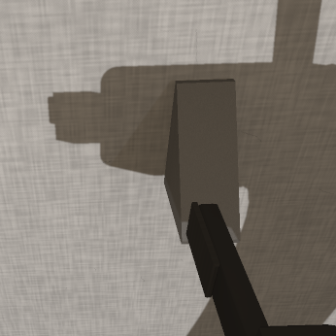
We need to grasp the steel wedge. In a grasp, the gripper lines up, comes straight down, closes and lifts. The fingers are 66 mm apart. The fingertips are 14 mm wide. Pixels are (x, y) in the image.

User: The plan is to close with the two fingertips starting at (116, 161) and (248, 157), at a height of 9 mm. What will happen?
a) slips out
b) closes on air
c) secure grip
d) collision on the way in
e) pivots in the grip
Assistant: c
